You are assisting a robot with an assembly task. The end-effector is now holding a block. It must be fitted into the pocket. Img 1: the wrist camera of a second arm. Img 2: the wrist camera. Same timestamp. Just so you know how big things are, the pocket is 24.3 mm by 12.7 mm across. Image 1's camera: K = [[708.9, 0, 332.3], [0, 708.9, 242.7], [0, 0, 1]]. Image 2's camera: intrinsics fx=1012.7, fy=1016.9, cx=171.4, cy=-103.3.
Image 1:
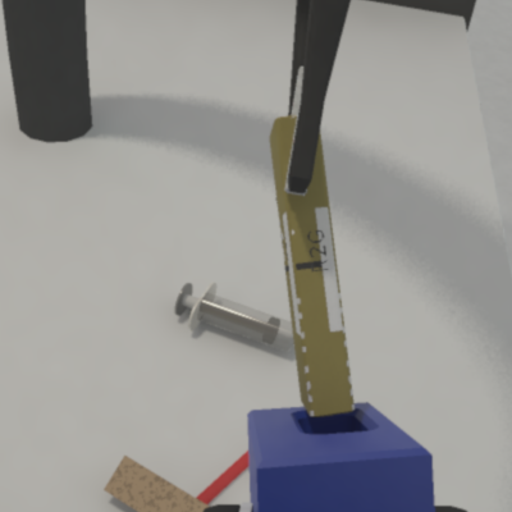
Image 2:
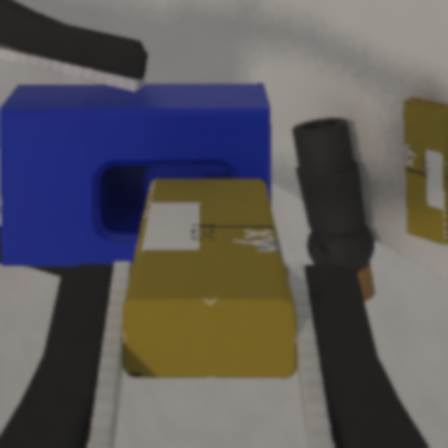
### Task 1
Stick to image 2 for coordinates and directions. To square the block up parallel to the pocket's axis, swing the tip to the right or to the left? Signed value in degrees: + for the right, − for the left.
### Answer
-1
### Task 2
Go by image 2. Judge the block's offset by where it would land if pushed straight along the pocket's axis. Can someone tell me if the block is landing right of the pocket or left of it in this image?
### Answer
It's landing right of it.
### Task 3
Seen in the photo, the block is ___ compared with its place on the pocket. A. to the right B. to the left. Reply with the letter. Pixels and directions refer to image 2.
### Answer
A
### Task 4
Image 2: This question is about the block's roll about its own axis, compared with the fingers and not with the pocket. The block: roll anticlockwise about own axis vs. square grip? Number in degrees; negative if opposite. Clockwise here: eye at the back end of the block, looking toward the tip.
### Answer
0
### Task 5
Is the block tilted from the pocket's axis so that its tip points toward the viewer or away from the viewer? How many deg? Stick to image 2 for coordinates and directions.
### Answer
away, 5°
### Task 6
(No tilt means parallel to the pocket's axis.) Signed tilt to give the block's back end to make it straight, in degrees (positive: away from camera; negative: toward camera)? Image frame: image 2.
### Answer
+5°
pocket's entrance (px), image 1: (332, 419)
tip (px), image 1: (326, 406)
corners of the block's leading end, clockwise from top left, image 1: (300, 401), (339, 395), (356, 411), (311, 418)
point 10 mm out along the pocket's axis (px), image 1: (330, 370)
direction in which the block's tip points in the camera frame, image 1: [0.12, 0.99, -0.04]
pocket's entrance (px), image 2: (166, 202)
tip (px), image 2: (208, 204)
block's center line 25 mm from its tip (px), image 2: (208, 246)
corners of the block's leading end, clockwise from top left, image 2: (149, 178), (265, 178), (266, 230), (150, 230)
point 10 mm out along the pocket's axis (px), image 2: (164, 222)
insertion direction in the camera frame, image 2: [0.02, -0.04, 1.00]
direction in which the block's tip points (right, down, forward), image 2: [0.03, 0.04, 1.00]
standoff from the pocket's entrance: 1.5 mm
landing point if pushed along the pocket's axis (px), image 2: (207, 201)
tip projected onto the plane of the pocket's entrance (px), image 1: (326, 413)
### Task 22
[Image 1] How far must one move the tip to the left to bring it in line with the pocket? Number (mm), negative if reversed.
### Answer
-1.1
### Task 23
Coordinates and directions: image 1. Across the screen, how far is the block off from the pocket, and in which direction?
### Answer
1.1 mm to the left
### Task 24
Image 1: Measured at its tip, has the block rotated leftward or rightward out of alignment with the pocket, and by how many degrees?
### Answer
Rightward, 5°
